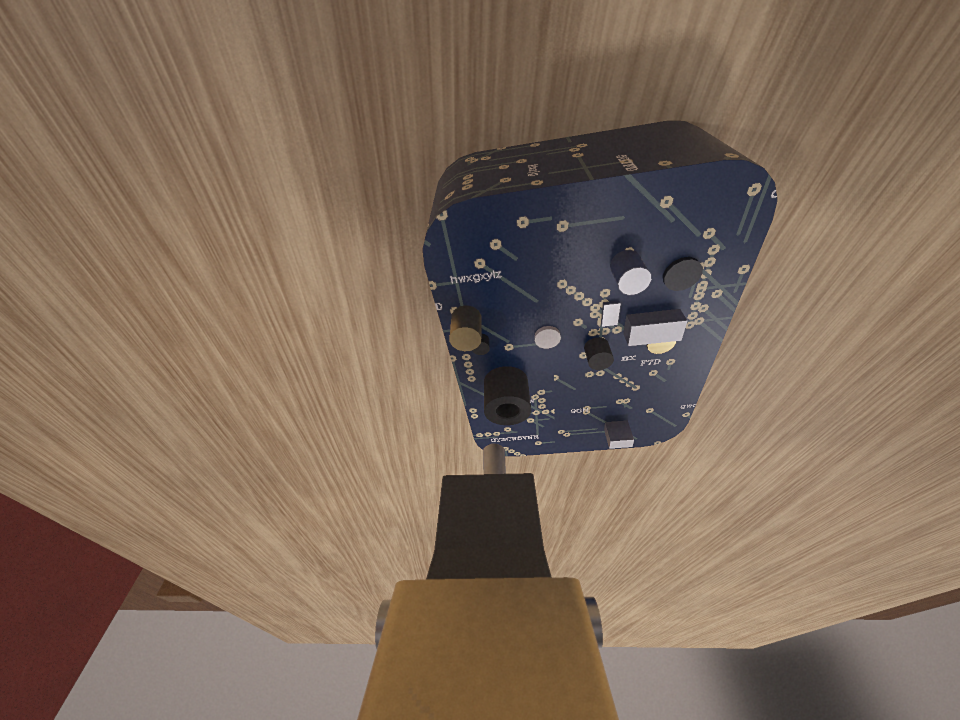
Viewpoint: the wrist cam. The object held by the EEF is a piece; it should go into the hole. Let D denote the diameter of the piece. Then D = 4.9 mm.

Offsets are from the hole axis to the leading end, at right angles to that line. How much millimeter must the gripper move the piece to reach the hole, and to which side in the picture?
3.5 mm to the right

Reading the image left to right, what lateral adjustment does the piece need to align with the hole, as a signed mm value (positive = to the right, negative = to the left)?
+3.5 mm

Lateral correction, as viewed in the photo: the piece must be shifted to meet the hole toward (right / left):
Right

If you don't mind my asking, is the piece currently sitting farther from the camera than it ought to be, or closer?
farther
